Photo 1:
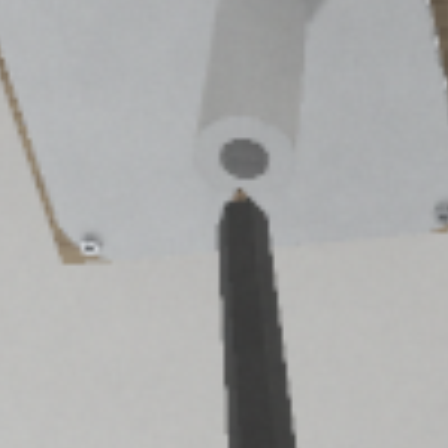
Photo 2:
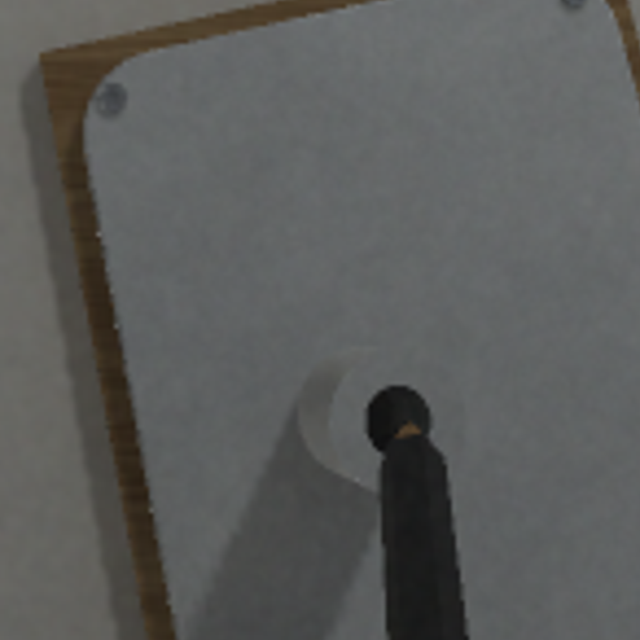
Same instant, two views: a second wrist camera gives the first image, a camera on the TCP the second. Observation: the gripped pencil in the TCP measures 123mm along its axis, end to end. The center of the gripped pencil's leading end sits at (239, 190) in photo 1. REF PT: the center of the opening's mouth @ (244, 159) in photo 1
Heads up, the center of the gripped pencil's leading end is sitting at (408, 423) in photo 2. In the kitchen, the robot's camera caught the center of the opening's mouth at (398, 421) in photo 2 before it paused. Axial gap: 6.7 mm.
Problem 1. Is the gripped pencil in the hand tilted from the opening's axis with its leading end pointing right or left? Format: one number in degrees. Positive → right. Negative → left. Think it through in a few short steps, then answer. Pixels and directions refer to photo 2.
Leading end at (408, 423)
30 mm back along its center line: (419, 544)
If it were straight, that would be at (453, 434)
The difference has a component of 32.6 px left
At about 9.5 px/mm, that's 32.6 / 9.5 = 3.4 mm
Its tail end leans asin(3.4 / 30) = 7° that way, so its leading end points right
=> 7
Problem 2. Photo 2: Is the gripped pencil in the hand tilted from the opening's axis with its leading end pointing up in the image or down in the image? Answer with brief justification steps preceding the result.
Leading end at (408, 423)
30 mm back along its center line: (419, 544)
If it were straight, that would be at (453, 434)
The difference has a component of 110.4 px down in the image
At about 10.5 px/mm, that's 110.4 / 10.5 = 10.5 mm
Its tail end leans asin(10.5 / 30) = 20° that way, so its leading end points up in the image
=> up
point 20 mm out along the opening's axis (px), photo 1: (232, 256)
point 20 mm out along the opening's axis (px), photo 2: (425, 428)
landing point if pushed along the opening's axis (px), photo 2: (399, 421)
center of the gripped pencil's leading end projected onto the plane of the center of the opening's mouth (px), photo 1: (243, 158)
